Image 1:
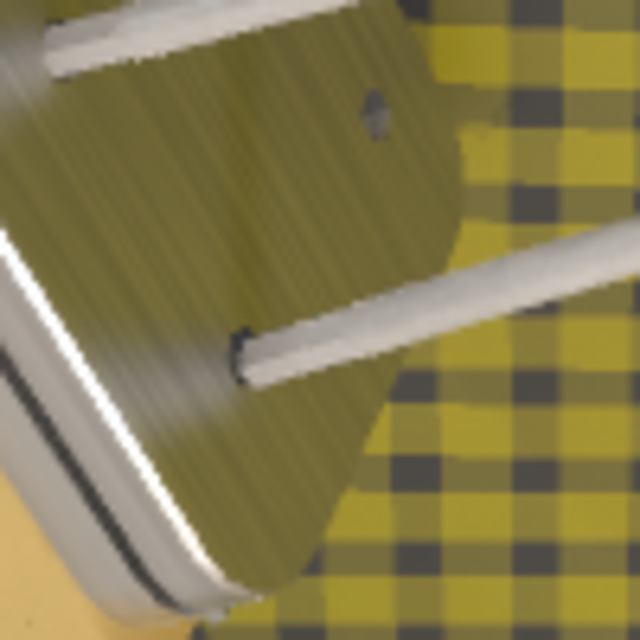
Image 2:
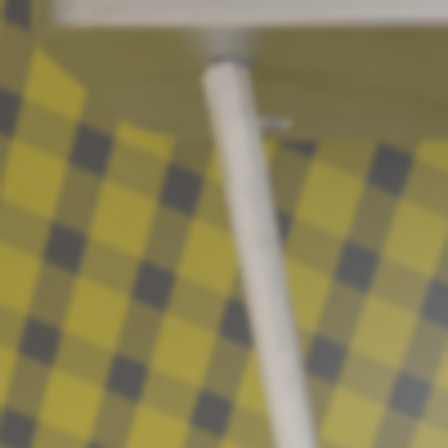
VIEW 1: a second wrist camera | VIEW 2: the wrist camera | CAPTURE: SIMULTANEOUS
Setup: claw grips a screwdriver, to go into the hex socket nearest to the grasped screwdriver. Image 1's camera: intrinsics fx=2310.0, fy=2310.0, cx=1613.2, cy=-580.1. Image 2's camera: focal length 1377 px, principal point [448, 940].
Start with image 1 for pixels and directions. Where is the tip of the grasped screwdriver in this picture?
[257, 361]

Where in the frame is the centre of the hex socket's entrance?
[244, 356]

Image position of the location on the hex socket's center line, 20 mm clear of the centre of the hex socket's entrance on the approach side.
[503, 286]

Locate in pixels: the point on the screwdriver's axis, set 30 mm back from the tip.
[579, 261]

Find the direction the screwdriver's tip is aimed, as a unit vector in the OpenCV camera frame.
[-0.92, 0.33, 0.21]

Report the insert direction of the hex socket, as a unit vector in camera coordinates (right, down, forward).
[-0.97, 0.25, -0.05]

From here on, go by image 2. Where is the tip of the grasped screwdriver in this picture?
[224, 70]

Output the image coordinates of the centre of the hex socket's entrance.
[232, 62]

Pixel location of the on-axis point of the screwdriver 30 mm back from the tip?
[289, 407]

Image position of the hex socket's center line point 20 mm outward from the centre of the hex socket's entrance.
[243, 302]

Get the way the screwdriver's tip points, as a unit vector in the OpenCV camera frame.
[-0.18, -0.97, -0.15]

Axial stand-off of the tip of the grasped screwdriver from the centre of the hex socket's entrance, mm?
0.6 mm

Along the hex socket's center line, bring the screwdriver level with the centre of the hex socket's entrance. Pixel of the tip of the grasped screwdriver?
[224, 62]

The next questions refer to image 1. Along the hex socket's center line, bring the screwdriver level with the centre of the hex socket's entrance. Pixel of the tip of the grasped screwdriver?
[249, 363]

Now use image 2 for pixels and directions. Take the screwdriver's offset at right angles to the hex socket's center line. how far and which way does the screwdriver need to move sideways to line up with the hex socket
0.8 mm right

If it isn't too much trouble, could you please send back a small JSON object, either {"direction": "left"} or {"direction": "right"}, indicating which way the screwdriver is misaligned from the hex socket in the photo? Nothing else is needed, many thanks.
{"direction": "left"}

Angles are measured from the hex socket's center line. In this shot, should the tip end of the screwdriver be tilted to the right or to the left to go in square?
It should be tilted to the right.

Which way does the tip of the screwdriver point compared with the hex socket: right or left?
Left

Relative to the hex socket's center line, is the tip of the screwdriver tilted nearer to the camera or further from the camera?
Further

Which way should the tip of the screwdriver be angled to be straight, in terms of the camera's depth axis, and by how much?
Toward the camera, 14°

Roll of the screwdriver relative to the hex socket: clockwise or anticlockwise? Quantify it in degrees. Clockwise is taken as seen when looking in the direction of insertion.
Hard to tell from this view: probably between 21° clockwise and 16° anticlockwise. I'd look again from closer, or from another side.
